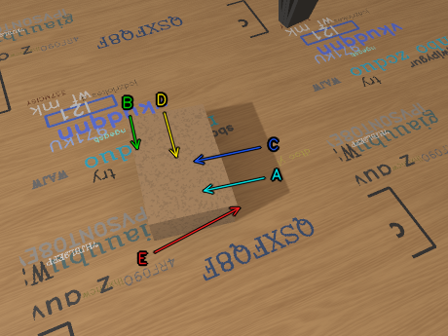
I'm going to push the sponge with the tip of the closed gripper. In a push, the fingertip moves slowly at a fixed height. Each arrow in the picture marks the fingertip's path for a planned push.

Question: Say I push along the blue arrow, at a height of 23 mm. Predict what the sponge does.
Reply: It slides along with almost no turn.
